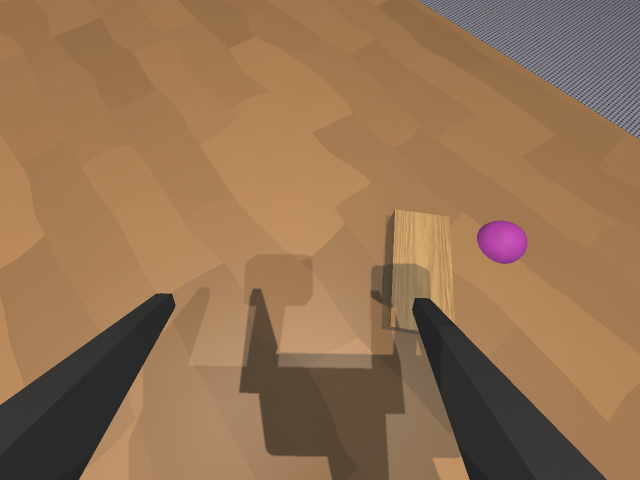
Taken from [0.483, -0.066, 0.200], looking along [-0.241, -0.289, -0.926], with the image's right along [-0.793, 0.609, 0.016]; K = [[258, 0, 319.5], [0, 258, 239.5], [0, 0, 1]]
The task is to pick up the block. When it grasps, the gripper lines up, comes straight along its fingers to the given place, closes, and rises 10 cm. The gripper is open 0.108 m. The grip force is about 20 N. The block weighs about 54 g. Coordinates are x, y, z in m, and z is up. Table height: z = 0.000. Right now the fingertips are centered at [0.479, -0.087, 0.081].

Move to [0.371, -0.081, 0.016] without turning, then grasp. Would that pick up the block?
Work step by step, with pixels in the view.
Open fingertips: [348, 233] and [486, 236]
Their height above the table: 0.016 m
Way in: clear.
The fingers overlap it by 0.019 m from their tips.
Width at the pads: 0.044 m
Once gripped, the pads press on it about 5° from head-on.
Weight: about 54 g
Center of mass: [416, 271]
The pads can hold that.
Answer: Yes.

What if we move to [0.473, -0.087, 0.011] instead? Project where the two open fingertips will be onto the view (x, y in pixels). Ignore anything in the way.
[232, 310] and [385, 312]

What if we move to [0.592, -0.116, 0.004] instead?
[53, 389] and [219, 391]

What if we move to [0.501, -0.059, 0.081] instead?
[154, 387] and [424, 391]

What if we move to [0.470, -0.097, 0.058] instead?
[201, 280] and [396, 284]
